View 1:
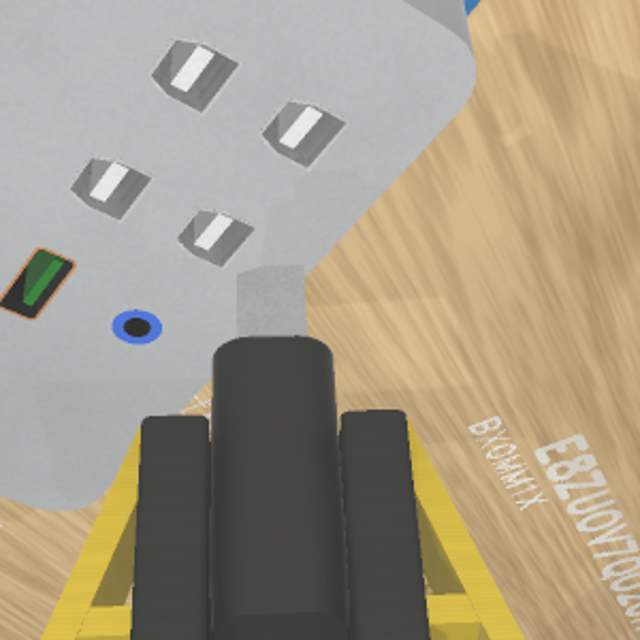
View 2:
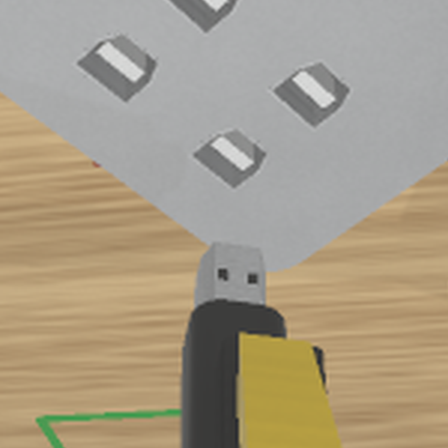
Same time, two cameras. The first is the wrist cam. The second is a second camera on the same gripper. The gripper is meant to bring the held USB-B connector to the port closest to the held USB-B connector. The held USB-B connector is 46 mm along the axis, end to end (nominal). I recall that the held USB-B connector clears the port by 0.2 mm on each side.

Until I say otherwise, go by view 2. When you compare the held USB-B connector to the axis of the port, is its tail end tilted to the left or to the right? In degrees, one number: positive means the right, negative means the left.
0
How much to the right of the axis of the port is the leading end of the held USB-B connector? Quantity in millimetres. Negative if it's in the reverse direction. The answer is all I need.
0
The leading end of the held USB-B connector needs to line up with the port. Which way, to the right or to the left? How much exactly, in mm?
0 mm
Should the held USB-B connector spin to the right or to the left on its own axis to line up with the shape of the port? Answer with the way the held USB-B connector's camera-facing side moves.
Right
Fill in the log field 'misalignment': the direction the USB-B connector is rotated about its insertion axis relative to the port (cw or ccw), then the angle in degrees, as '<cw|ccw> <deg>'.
ccw 34
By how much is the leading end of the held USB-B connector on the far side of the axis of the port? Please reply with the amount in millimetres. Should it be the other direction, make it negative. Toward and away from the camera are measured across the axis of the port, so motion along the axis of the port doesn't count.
-4
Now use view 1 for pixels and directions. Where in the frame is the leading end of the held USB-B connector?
[271, 290]
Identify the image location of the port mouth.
[300, 131]
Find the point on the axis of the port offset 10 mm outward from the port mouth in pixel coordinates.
[303, 185]
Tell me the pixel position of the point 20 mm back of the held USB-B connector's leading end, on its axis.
[274, 428]
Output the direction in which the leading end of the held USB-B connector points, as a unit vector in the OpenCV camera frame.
[-0.06, -0.77, 0.63]
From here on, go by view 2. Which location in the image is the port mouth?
[232, 157]
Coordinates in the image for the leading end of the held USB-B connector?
[231, 265]
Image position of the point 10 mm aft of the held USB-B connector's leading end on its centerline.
[232, 323]
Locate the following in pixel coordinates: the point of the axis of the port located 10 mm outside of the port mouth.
[232, 204]
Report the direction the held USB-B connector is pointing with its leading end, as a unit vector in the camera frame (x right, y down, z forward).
[-0.06, -0.77, 0.63]
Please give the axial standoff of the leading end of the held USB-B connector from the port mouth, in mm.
26 mm
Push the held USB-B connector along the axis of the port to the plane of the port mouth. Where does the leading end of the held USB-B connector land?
[231, 131]
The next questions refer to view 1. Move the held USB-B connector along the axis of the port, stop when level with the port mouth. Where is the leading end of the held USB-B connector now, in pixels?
[266, 138]
